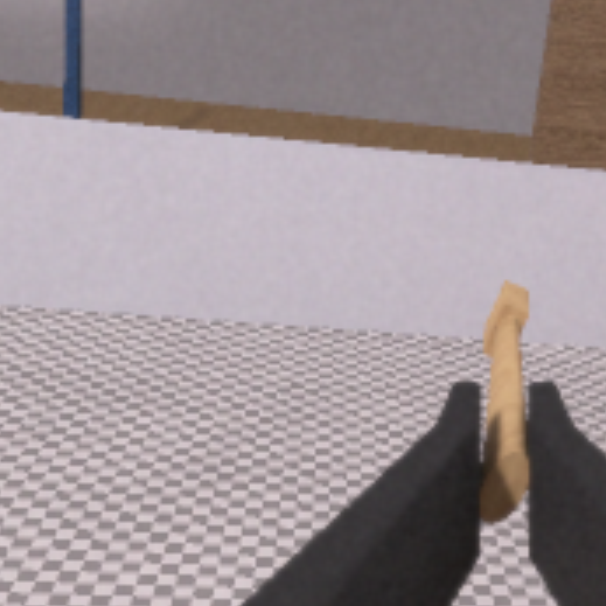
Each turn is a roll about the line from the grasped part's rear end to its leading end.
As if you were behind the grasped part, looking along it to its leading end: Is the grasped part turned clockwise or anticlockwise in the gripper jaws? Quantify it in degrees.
23° clockwise
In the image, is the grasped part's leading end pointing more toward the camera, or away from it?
Away
